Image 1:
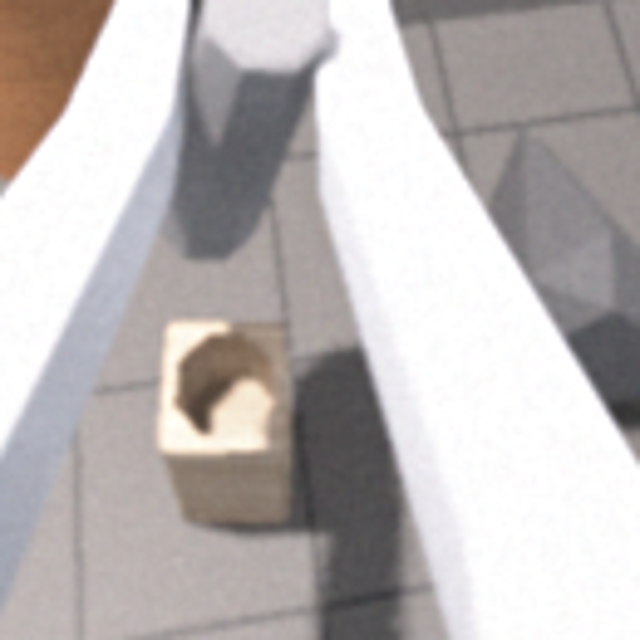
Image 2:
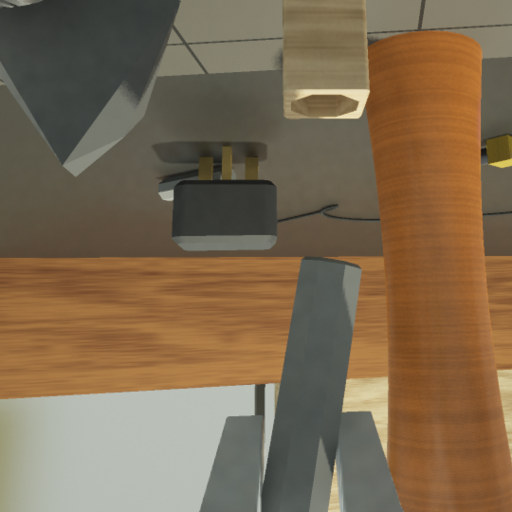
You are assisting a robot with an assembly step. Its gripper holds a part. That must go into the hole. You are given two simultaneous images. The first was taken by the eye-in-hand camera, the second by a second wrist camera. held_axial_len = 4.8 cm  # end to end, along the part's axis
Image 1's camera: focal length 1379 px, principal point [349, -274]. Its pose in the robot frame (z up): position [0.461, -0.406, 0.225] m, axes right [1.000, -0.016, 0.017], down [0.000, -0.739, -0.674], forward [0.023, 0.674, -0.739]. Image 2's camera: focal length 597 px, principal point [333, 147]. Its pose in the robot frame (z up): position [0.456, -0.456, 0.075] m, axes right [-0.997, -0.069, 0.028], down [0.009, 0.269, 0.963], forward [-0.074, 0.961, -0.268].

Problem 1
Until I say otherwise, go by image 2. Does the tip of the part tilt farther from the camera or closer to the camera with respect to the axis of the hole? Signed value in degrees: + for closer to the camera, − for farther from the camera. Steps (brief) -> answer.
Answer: If it were straight, the part would be seen about 85° from end-on
It's seen about 84° from end-on
Its rear end leans 85 - 84 = 1° closer to the camera, so its tip points farther from the camera
Final answer: -1

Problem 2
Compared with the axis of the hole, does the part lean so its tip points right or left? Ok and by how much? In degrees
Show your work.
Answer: Tip at [331, 261]
30 mm back along its center line: [305, 428]
If it were straight, that would be at [336, 430]
The difference has a component of 30.3 px left
At about 5.56 px/mm, that's 30.3 / 5.56 = 5.4 mm
Its rear end leans asin(5.4 / 30) = 10° that way, so its tip points right
Final answer: 10° right

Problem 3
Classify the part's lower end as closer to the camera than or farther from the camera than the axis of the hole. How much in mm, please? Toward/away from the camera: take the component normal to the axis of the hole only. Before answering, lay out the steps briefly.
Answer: Image 2: tip at [331, 261], hole at [324, 106]
Image 1: tip at [205, 213], hole at [224, 383]
Let g be the gap along the axis, d the offset away from image 2's camera, and s the offset to the right in image 2
s ≈ 0.5 mm
In image 2 it looks 30.1 mm out along the axis: 0.94 g + 0.33 d = 30.1
In image 1 it looks 18.4 mm out along the axis: 0.29 g + 0.95 d + 0.14 s = 18.4
Solving: g = 28.3 mm, d = 10.7 mm
Final answer: 10.7 mm farther
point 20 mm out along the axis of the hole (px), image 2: [327, 211]
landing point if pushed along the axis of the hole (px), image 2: [327, 123]
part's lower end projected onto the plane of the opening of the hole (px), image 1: [218, 300]
